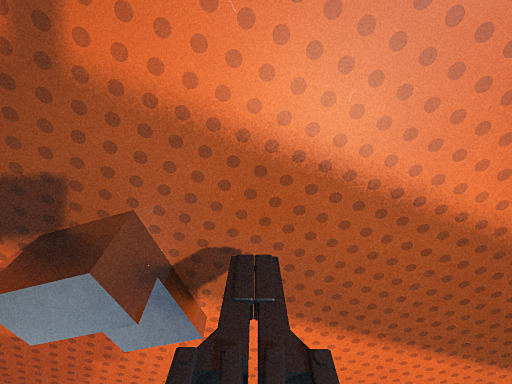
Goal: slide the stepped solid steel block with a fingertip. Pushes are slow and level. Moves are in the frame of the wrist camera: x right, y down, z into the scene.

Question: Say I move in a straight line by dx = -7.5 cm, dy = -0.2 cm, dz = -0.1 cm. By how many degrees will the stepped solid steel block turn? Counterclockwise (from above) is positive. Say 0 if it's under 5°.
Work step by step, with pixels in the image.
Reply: The push goes from (254, 264) to (99, 260).
In the image, it goes mostly left.
The center of mass is at (110, 290). Projected to the push's height, it's at (106, 296).
The push's line passes above the center of mass.
Pushing left, above the center of mass, turns it counterclockwise.
Answer: 26
